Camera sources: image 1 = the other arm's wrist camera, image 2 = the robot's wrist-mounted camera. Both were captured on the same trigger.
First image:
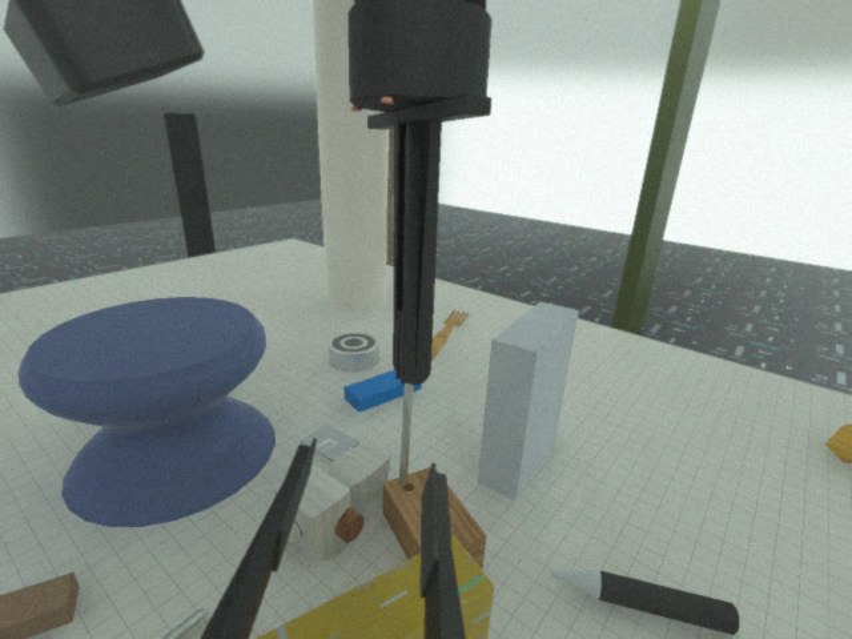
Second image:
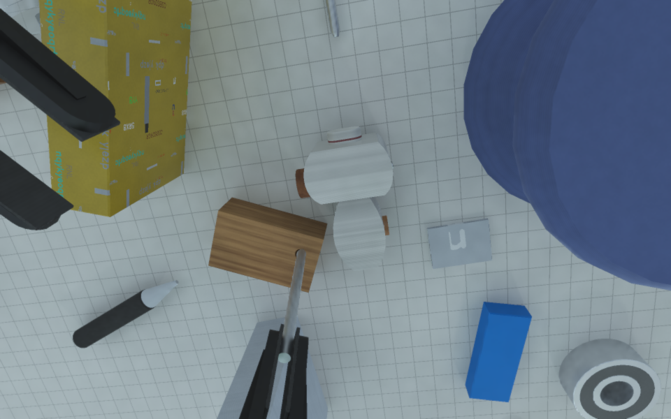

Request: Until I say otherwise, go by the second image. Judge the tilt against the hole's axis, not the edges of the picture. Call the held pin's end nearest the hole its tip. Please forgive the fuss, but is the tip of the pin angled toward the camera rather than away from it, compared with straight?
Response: Yes
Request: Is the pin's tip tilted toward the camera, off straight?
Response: Yes.
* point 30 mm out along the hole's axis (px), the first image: [409, 441]
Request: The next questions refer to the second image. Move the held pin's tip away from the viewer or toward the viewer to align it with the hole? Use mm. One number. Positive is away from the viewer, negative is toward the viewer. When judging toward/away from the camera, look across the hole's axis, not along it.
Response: 3
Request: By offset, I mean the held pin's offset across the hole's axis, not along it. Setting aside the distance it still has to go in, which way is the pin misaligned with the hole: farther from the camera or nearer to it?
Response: Nearer
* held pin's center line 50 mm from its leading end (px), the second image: [290, 316]
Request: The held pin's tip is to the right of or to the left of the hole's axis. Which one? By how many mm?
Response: 0 mm
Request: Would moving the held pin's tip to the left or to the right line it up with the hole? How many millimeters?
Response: 0 mm
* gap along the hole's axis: 2 mm
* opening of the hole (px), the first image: [408, 487]
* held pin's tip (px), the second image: [302, 250]
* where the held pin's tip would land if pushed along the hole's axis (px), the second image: [302, 248]
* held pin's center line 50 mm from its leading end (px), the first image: [408, 401]
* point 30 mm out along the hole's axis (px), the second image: [290, 284]
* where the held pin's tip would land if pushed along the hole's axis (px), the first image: [402, 488]
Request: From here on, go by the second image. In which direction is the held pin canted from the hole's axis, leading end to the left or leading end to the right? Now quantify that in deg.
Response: left, 5°
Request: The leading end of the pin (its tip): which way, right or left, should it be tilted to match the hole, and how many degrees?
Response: Right, 5°
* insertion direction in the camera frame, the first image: [-0.04, 0.92, 0.39]
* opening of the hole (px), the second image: [300, 254]
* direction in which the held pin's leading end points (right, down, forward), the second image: [0.01, -0.41, 0.91]
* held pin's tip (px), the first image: [402, 485]
